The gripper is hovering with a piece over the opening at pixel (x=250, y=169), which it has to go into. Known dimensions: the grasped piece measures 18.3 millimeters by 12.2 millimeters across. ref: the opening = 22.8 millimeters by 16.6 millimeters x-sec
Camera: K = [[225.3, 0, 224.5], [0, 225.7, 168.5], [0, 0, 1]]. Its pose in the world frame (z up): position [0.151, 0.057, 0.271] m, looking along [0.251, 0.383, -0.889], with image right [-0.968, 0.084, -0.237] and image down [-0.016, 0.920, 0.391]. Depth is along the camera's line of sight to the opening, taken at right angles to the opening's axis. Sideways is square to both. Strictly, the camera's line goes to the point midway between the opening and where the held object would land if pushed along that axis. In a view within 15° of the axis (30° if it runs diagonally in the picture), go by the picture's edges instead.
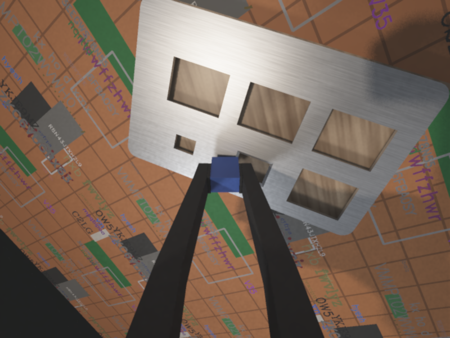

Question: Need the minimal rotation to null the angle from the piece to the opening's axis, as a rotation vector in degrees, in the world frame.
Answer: [14, 12, 0]

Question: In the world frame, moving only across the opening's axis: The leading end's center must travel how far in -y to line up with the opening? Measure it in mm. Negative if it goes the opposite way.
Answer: -5.5

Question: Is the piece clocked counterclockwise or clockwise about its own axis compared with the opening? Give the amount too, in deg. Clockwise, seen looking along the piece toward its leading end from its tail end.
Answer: Counterclockwise, 15 degrees

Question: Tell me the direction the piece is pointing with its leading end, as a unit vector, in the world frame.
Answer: [0.21, -0.24, -0.95]

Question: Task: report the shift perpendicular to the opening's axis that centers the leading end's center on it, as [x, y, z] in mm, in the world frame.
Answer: [-17.7, 5.5, 0.0]

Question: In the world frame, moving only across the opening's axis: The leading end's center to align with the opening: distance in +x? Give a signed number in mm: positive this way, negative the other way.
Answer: -17.7

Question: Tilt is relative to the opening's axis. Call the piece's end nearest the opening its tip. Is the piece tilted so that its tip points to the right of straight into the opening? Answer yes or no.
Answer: no

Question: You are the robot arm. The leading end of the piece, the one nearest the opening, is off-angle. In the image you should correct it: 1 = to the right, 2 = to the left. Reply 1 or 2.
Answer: 1

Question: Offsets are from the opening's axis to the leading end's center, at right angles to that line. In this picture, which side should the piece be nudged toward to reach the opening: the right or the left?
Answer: It should be nudged toward the right.

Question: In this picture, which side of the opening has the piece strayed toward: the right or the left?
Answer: It has strayed toward the left.

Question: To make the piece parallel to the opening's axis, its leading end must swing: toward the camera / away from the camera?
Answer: Away

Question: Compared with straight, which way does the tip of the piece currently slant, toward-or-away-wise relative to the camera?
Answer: Toward the camera

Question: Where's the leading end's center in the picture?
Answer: [225, 163]

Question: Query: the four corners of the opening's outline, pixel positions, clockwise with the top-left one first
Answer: [239, 153], [269, 164], [261, 184], [232, 173]

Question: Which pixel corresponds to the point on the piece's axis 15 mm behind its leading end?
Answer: [225, 176]

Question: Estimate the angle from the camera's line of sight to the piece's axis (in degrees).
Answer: 35 degrees

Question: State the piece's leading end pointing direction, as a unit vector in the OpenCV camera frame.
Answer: [0.00, -0.59, 0.81]

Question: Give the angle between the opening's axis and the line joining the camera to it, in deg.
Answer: 25 degrees

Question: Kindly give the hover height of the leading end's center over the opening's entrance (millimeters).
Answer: 3.5 mm

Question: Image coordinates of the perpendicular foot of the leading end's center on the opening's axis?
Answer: [250, 171]

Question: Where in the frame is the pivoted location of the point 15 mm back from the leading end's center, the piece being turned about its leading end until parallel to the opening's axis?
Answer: [219, 172]

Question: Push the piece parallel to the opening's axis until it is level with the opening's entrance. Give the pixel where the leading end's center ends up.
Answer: [226, 161]
